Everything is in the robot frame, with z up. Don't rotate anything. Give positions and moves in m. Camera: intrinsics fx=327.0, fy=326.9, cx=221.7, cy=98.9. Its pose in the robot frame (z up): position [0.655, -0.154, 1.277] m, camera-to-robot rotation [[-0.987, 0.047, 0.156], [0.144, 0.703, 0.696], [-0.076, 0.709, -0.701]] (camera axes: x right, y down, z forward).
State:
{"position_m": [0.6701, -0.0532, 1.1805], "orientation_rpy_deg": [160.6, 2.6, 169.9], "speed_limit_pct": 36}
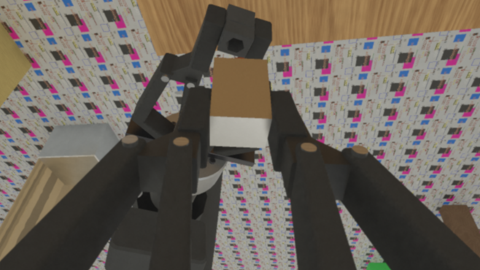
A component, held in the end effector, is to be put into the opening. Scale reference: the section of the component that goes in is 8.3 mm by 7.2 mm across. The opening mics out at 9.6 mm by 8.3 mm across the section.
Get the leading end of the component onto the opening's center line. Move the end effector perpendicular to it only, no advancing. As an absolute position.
[0.6726, -0.0543, 1.1805]
